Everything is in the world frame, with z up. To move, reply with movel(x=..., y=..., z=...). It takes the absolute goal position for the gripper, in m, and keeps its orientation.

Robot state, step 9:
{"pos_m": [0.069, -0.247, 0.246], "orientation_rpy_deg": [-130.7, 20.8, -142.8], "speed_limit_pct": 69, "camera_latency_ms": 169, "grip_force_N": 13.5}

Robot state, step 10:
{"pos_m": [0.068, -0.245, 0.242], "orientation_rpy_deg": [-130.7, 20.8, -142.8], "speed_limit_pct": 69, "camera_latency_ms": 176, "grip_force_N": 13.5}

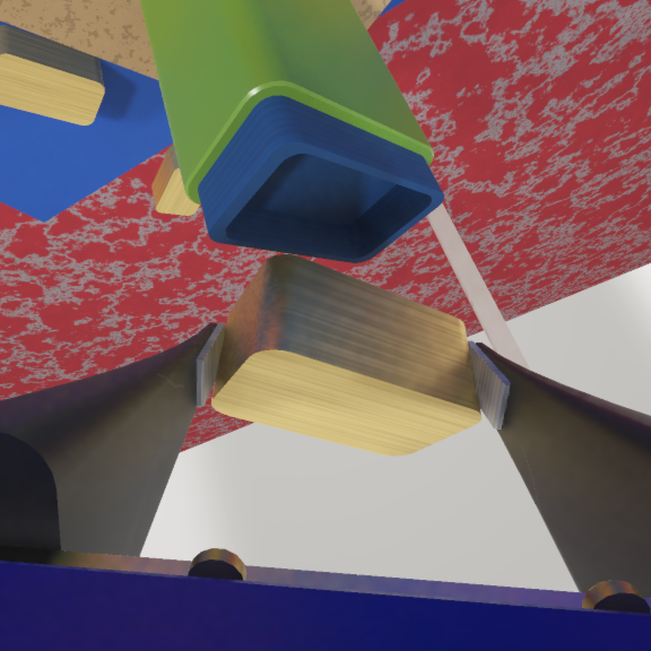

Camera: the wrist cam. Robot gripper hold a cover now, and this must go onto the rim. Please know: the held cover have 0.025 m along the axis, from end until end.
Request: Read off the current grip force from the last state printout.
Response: 13.5 N

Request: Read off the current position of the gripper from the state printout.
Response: [0.068, -0.245, 0.242]

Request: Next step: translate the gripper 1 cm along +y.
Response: movel(x=0.068, y=-0.235, z=0.242)

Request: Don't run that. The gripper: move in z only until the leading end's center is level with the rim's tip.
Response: movel(x=0.068, y=-0.245, z=0.225)

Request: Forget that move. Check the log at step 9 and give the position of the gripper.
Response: [0.069, -0.247, 0.246]
